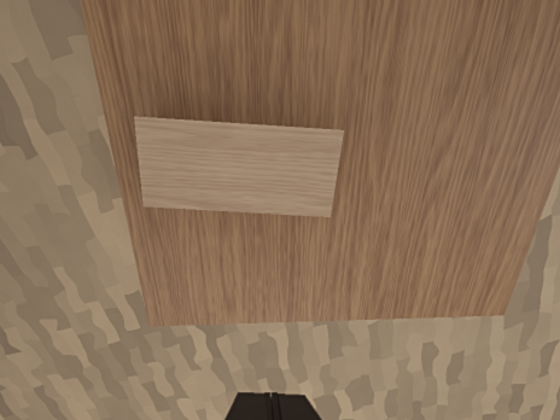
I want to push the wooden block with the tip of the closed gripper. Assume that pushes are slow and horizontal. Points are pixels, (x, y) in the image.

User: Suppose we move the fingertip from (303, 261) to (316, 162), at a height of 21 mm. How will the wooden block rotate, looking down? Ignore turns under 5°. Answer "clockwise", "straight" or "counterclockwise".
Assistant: counterclockwise
